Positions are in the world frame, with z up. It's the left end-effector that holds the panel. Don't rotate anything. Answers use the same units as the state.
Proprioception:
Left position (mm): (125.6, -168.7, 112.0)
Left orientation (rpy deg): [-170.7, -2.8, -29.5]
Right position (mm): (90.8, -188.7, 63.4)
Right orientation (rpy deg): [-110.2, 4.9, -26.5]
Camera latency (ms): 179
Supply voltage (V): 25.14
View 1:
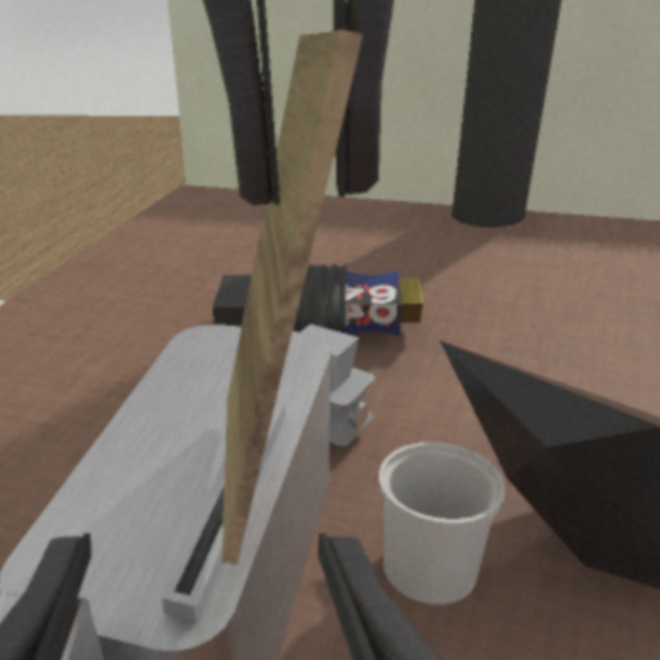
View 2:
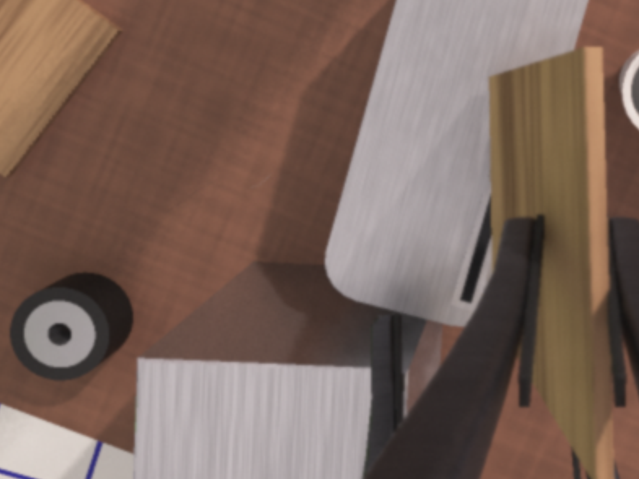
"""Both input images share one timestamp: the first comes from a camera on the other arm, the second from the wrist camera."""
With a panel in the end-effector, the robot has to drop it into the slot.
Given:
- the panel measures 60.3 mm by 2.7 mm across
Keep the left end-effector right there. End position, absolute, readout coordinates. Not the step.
(125.6, -168.7, 112.0)
